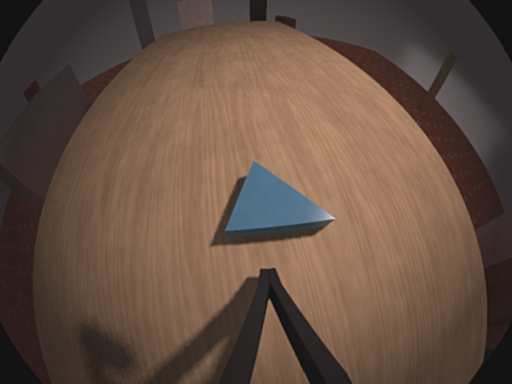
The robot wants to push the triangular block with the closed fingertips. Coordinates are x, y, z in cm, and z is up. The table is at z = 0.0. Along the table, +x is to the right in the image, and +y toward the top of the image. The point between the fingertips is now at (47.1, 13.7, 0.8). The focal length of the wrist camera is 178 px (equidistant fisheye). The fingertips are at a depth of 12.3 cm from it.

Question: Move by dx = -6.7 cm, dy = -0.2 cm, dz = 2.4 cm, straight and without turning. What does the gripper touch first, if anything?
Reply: Nothing

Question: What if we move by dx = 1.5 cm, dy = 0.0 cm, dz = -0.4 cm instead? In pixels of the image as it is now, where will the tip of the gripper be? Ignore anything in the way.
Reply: (286, 276)

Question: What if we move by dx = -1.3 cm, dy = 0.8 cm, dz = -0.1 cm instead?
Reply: (250, 266)
